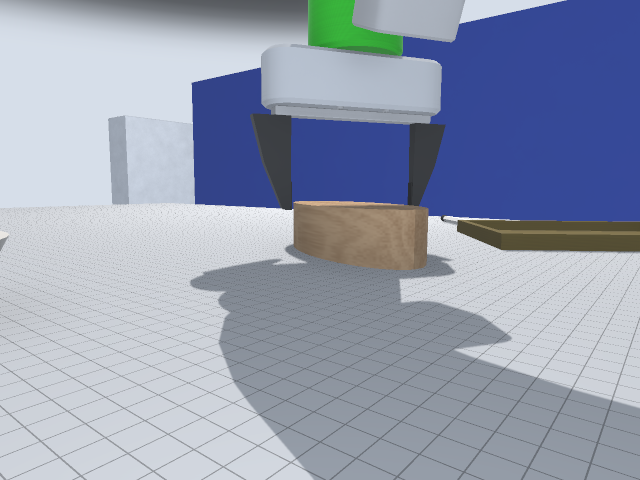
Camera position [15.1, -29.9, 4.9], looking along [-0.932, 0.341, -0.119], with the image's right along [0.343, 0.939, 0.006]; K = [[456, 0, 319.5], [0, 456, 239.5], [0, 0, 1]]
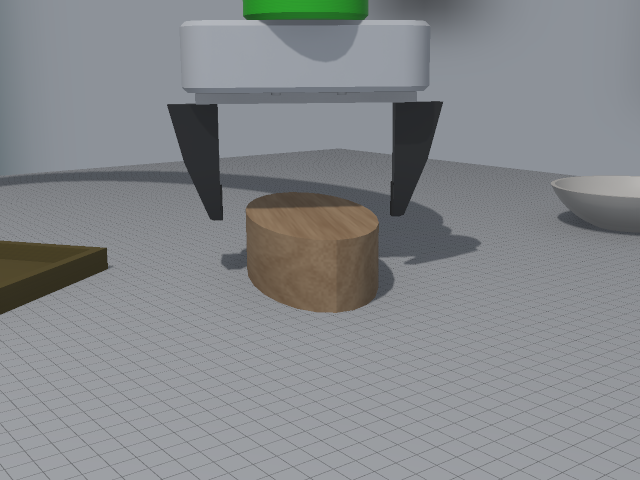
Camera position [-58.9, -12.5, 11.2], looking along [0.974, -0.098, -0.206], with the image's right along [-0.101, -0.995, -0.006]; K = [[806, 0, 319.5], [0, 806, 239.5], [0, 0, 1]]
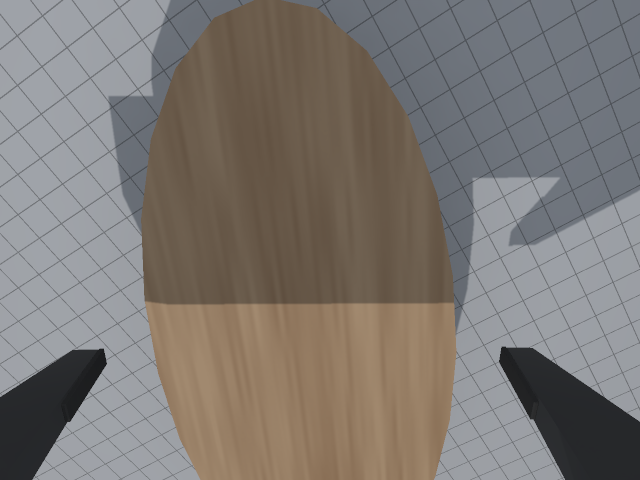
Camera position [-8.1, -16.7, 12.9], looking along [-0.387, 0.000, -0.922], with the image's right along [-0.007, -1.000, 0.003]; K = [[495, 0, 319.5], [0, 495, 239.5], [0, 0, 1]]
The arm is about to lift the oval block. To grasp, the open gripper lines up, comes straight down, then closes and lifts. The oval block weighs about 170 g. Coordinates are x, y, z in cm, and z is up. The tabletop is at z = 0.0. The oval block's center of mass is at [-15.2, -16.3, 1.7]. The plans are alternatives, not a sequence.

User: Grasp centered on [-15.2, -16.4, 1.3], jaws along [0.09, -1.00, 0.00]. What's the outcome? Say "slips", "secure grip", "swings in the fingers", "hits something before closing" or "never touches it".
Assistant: secure grip

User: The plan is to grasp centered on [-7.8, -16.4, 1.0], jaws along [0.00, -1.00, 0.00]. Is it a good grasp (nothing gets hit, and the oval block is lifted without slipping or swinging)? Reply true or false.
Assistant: false

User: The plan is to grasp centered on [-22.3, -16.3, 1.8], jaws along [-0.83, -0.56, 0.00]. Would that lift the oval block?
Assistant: No

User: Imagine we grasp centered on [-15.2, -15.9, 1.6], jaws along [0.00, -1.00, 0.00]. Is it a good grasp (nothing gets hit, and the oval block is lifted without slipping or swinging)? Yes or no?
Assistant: Yes

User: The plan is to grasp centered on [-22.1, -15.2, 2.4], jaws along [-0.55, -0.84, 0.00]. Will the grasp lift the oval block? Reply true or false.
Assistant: false

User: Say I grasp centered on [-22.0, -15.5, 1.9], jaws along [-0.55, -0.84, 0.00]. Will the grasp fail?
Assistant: Yes.

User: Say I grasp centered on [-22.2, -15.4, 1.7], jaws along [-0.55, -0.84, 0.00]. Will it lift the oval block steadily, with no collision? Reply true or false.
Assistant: false

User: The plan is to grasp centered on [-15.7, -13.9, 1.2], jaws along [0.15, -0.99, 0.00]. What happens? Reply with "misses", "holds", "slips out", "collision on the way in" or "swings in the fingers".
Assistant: collision on the way in

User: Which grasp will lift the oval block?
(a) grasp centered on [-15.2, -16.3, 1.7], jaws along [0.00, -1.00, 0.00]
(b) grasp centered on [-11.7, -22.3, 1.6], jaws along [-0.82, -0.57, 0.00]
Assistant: (a)
